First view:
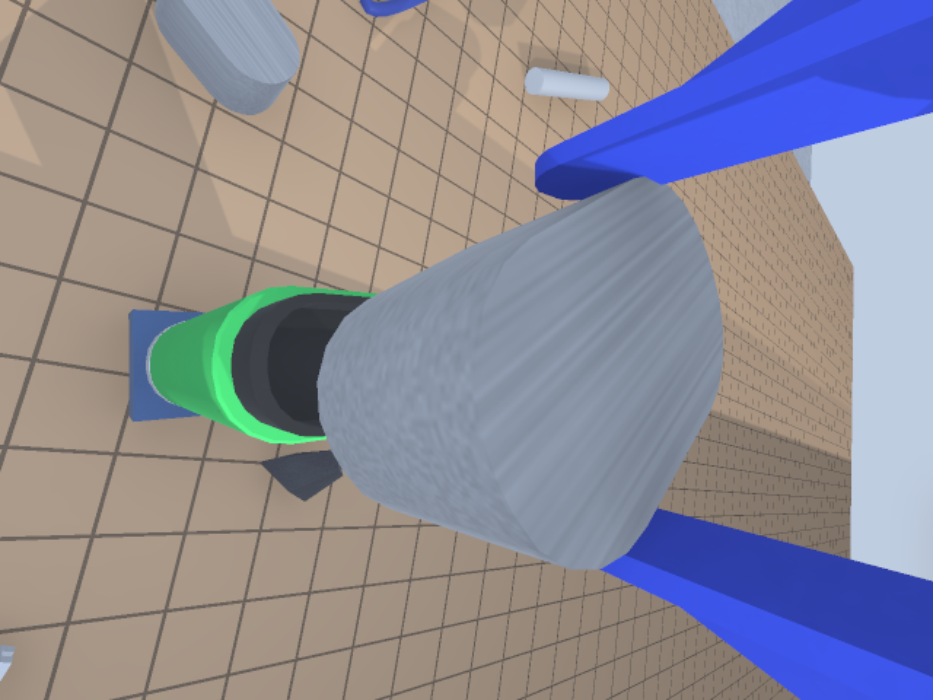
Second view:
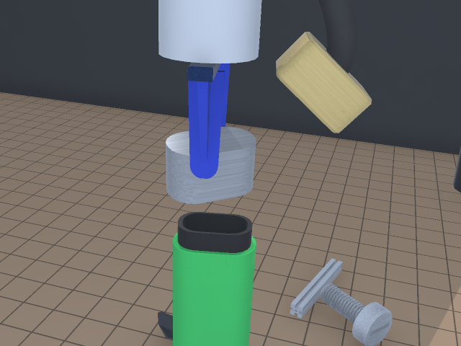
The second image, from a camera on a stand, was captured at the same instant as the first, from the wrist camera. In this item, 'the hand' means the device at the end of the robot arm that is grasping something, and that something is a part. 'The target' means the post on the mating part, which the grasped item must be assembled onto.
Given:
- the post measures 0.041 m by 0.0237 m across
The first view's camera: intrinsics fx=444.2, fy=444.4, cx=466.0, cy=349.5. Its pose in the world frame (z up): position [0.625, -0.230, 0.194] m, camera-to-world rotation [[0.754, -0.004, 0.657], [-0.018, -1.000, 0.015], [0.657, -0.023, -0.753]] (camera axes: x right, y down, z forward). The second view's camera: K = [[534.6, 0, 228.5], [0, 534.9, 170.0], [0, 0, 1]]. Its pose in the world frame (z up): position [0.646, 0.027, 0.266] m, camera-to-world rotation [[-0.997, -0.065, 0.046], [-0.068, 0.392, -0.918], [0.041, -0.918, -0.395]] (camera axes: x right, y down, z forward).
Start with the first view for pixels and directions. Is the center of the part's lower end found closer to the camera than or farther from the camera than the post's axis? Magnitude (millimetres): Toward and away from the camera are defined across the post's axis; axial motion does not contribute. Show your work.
The first view: leading end at (465, 362), post at (372, 363)
The second view: leading end at (210, 186), post at (215, 223)
Let g be the gap along the axis, d the offset away from the first view's camera, and s the offset downward in the first view
s ≈ 0.0 mm
In the first view it looks 13.4 mm out along the axis: 0.49 g + 0.87 d = 13.4
In the second view it looks 19.1 mm out along the axis: 0.88 g + 0.05 d + 0.48 s = 19.1
Solving: g = 21.5 mm, d = 3.3 mm
=> farther, 3.3 mm

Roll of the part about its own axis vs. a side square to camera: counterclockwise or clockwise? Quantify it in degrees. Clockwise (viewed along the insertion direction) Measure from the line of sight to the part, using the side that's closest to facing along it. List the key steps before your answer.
Across its leading end, its midline runs from (422, 271) to (504, 445)
Square to the camera, that would run from (454, 264) to (477, 462)
So it's rolled about 24° counterclockwise
=> counterclockwise, 24°

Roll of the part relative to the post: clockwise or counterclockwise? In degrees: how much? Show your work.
Across its leading end, its midline runs from (422, 271) to (504, 445)
Matched to the post, that would run from (459, 264) to (472, 463)
So it's rolled about 28° counterclockwise
=> counterclockwise, 28°

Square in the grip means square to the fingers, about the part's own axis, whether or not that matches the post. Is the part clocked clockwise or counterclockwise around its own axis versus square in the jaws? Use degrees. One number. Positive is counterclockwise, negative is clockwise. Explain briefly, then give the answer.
Across its leading end, its midline runs from (422, 271) to (504, 445)
Square in the fingers, that would run from (459, 264) to (472, 463)
So it's rolled about 28° counterclockwise
=> 28

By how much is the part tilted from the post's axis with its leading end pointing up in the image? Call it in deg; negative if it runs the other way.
-4

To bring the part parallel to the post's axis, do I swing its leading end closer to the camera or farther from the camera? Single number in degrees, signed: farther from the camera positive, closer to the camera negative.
0
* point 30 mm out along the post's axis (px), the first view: (488, 363)
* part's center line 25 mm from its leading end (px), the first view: (619, 345)
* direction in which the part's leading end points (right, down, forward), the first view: [-0.65, 0.10, 0.75]
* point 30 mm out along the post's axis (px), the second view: (216, 173)
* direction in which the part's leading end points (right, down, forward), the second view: [-0.04, 0.89, 0.46]
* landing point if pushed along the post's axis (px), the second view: (209, 222)
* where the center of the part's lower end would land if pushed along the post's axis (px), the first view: (388, 363)
